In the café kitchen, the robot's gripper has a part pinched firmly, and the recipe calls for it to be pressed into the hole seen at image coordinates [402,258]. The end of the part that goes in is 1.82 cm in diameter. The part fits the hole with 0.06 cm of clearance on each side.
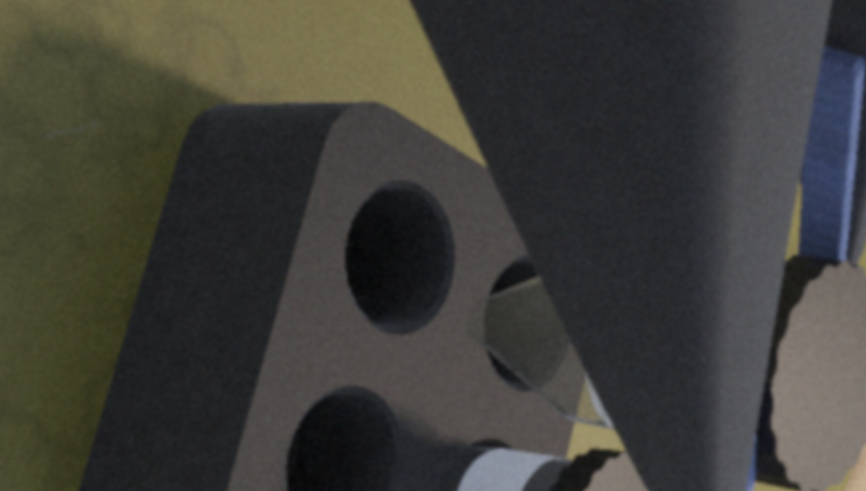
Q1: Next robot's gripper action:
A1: Swing the part's rear end 3° toward the top of the picture, pivoting on its tip. Shift the part 6.8 mm toward the top of the picture and 21.4 mm away from the viewer. Then guide it straight in.
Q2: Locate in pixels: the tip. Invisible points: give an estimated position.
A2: (480, 320)
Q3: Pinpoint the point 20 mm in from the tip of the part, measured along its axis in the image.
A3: (622, 343)
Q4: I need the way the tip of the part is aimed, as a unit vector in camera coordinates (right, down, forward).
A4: [-0.84, -0.16, 0.53]
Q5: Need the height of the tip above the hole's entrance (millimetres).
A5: 33.6
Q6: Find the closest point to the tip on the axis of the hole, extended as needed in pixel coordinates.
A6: (600, 270)
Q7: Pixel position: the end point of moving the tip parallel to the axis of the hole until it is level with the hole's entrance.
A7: (275, 301)
